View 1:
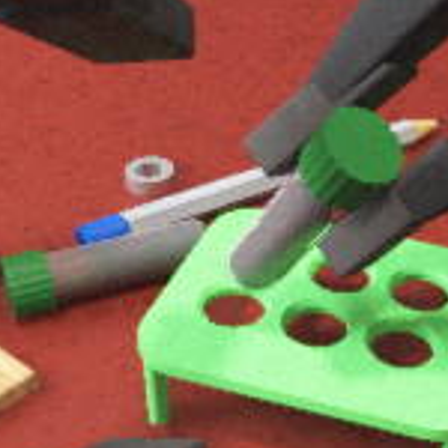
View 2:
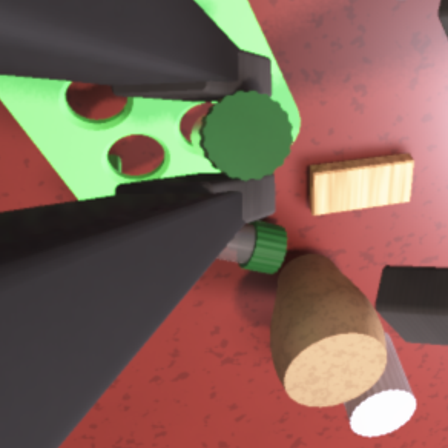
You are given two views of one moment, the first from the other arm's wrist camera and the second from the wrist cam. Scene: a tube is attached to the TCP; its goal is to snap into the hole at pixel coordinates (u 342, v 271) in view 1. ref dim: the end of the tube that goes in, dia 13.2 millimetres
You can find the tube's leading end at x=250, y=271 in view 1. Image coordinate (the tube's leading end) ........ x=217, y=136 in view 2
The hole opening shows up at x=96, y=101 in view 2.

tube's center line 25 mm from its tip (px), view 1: x=296, y=220
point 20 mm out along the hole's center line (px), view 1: x=346, y=205
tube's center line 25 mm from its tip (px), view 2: x=229, y=136
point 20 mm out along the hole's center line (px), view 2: x=96, y=145
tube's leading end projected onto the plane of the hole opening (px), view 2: x=211, y=108
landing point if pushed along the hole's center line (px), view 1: x=250, y=317
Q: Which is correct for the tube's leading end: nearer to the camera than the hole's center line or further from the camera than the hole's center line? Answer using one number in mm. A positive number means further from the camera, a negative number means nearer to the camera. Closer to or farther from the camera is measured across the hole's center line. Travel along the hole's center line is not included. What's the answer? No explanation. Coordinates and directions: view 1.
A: -18.5
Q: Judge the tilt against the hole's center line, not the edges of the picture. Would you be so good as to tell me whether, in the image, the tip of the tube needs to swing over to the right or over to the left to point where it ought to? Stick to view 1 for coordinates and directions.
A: It needs to swing 24° over to the right.
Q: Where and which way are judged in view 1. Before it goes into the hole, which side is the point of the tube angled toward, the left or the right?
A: It's angled toward the left.
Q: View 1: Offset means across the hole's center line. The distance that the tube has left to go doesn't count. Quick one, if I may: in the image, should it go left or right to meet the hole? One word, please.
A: right
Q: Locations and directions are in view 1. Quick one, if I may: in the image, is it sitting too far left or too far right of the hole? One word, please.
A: left
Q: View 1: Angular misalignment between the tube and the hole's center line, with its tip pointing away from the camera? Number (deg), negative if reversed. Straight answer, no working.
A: 24
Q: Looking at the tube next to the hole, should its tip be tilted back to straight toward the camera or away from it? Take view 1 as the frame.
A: Its tip should be tilted back toward the camera.
